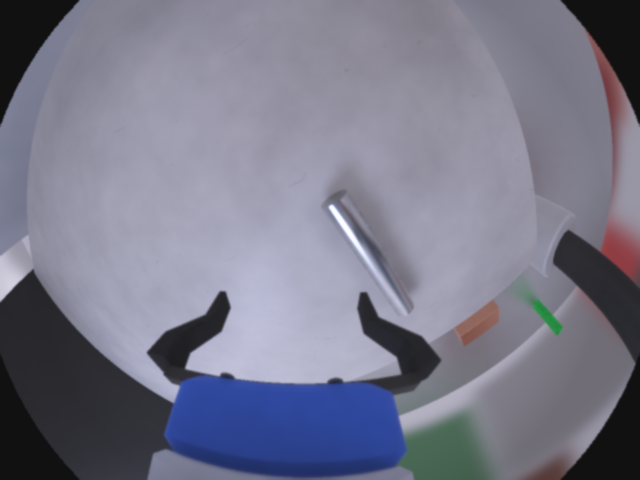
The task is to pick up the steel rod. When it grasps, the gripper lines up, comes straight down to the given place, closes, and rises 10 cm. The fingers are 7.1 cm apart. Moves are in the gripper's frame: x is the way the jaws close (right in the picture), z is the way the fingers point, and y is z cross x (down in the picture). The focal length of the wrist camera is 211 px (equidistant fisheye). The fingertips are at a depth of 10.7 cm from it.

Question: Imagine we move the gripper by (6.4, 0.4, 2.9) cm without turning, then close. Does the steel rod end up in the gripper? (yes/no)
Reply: no
